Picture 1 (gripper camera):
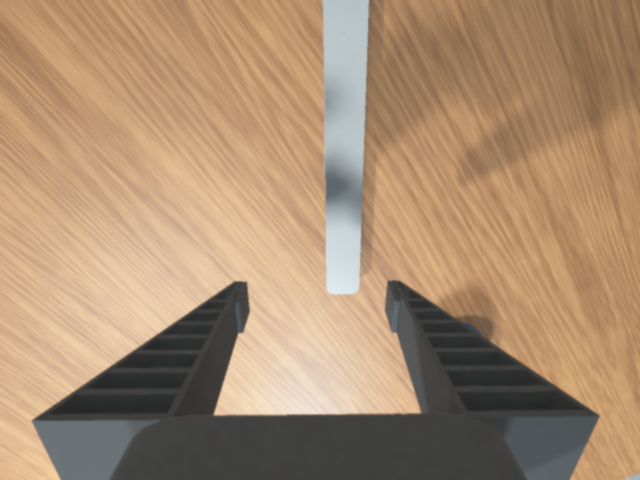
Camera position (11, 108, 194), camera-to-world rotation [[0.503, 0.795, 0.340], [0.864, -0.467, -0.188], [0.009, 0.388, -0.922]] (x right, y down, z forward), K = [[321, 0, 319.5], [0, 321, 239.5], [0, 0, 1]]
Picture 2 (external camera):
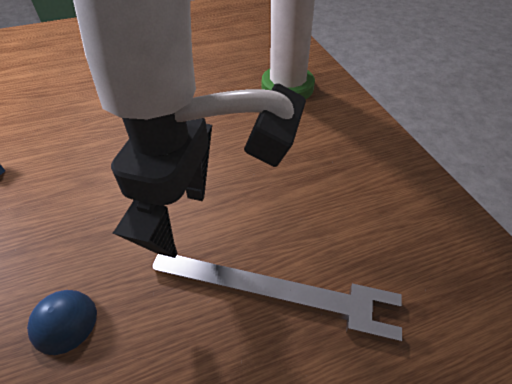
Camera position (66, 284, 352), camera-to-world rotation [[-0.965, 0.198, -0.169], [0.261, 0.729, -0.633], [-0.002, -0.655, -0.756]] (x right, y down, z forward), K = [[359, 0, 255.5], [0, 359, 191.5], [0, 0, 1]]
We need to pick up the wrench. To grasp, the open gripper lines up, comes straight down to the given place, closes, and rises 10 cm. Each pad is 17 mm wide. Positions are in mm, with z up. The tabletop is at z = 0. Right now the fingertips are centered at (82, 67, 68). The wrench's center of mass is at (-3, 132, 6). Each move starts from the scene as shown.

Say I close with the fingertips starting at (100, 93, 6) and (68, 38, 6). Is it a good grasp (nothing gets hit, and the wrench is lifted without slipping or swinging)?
No

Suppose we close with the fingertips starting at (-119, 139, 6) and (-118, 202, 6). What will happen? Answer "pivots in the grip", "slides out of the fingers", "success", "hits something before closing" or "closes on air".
slides out of the fingers

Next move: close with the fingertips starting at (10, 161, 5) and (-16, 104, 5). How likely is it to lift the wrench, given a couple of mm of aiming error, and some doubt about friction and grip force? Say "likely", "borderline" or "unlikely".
likely

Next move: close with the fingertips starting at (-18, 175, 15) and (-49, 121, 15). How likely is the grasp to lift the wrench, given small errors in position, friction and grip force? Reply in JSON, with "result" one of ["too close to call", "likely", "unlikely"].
{"result": "unlikely"}

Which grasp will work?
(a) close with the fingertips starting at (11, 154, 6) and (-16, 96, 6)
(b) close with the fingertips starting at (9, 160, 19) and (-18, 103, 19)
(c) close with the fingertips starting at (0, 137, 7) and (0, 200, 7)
(a)
